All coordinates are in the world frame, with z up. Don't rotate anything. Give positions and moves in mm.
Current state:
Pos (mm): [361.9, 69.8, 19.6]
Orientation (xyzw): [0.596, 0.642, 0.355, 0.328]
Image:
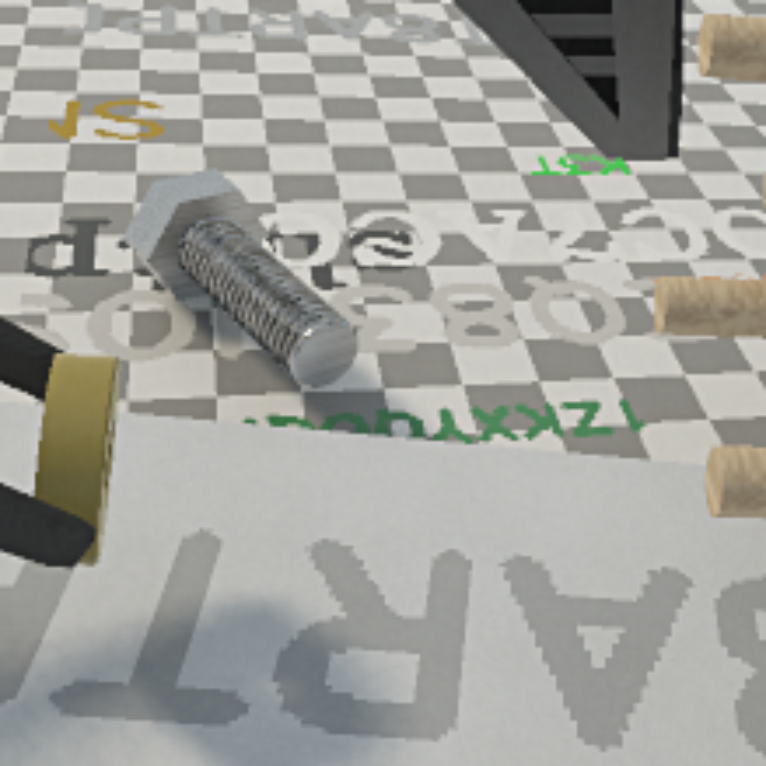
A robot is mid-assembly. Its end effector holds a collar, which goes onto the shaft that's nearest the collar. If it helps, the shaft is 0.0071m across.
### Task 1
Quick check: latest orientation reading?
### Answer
[0.596, 0.642, 0.355, 0.328]
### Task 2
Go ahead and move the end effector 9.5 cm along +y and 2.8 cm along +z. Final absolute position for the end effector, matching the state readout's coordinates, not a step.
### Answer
[361.9, 164.8, 47.6]
